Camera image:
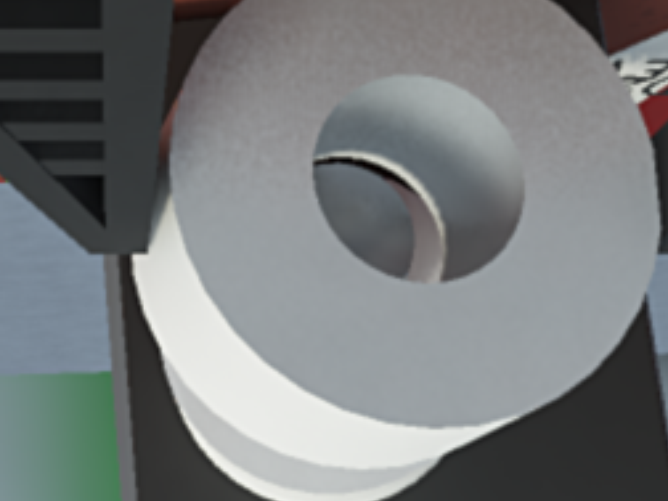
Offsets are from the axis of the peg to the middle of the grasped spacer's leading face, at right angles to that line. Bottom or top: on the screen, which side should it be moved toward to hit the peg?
top
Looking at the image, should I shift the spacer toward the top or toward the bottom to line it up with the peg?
Shift it toward the top of the image.
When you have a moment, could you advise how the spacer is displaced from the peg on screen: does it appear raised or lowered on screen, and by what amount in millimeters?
Lowered, 3 mm
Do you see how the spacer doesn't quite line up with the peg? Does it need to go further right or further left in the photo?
It needs to go further left.
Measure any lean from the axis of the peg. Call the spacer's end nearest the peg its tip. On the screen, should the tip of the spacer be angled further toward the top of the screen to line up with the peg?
Yes
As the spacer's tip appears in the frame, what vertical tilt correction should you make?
Tip tilted up
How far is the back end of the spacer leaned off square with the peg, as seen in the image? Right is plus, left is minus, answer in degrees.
14°
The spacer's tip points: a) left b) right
a
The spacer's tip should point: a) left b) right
b
